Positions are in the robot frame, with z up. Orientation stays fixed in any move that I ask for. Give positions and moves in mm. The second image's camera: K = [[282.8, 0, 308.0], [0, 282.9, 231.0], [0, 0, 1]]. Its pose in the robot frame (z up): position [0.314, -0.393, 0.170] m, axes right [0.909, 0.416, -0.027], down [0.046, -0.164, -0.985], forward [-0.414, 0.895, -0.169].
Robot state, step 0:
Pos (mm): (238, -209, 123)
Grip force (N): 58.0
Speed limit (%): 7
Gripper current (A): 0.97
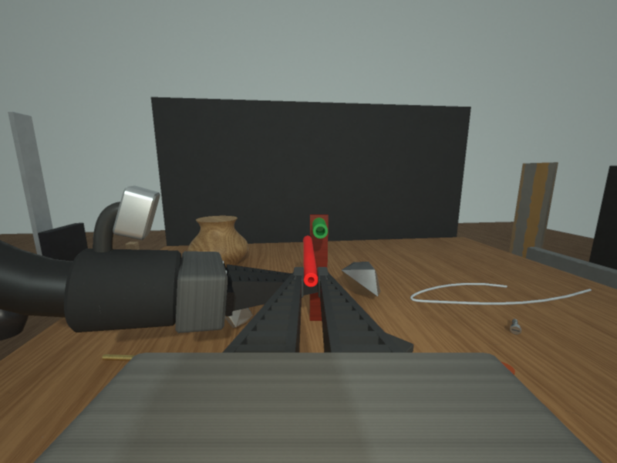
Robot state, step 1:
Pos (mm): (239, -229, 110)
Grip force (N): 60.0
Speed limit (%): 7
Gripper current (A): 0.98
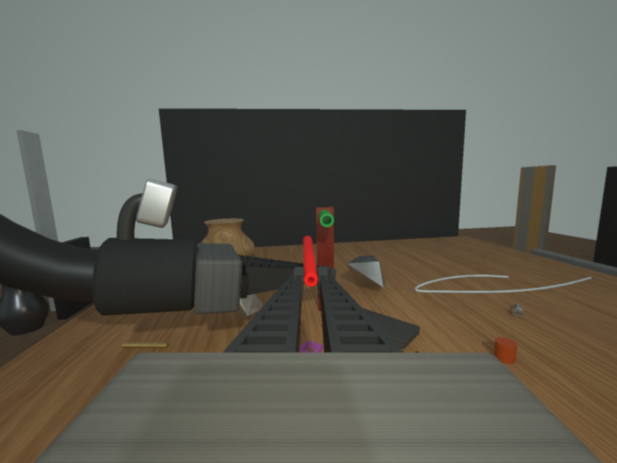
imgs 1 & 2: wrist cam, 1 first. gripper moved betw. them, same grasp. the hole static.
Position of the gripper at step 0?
(238, -209, 123)
